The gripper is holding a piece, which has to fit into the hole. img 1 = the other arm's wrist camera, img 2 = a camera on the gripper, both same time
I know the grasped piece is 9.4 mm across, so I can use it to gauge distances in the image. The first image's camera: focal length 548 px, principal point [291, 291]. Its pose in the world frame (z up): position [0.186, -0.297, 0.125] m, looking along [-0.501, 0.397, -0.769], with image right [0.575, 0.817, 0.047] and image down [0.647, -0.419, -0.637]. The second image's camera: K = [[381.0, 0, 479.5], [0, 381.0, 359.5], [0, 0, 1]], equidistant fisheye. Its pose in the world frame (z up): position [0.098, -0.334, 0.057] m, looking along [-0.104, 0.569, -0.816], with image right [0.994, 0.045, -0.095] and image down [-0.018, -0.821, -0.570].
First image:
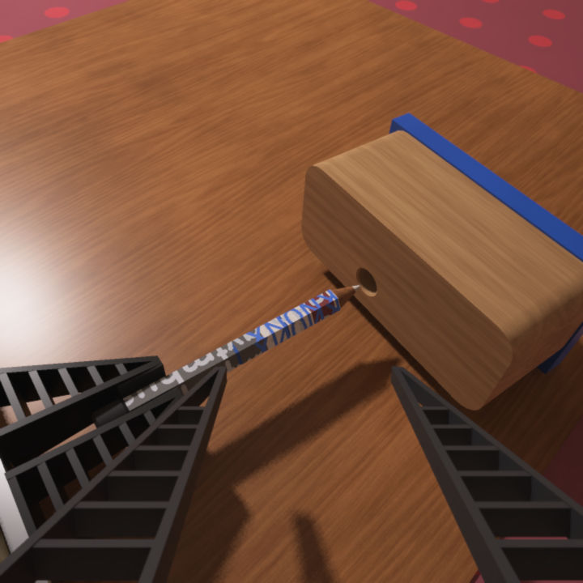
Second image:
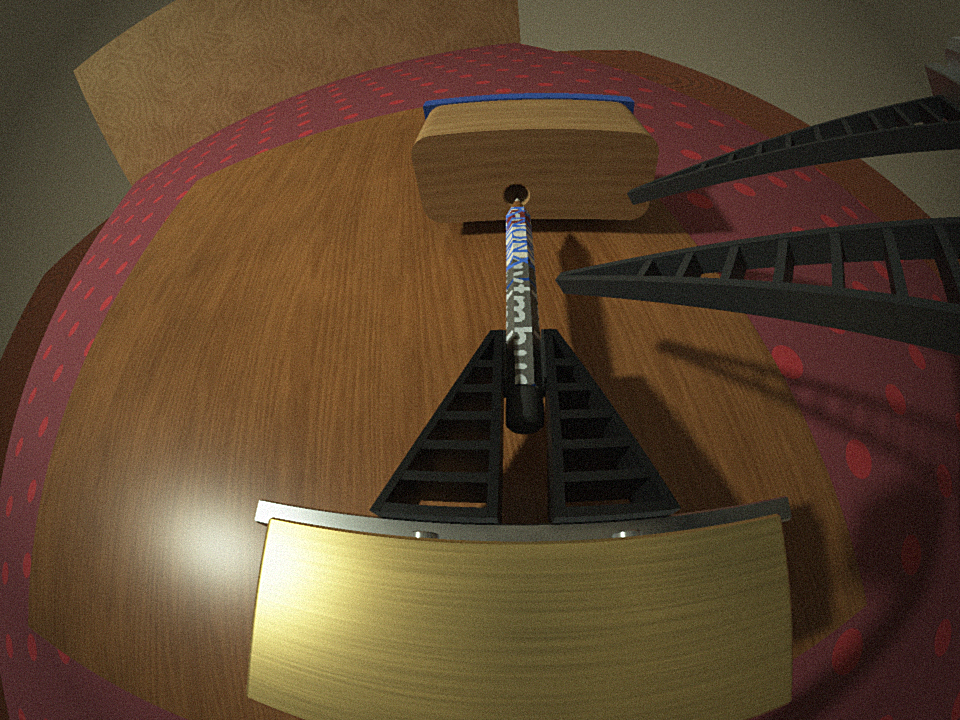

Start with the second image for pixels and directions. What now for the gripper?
It's lined up and straight, so guide it straight in.
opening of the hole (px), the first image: [366, 282]
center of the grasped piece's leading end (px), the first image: [359, 286]
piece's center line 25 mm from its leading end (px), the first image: [303, 316]
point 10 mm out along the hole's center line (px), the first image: [345, 293]
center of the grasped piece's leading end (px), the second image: [517, 199]
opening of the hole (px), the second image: [516, 195]
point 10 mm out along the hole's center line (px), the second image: [516, 207]
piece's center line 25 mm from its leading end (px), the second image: [519, 234]
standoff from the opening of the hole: 3.6 mm
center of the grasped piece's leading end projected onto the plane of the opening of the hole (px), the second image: [517, 195]
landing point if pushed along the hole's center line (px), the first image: [367, 282]
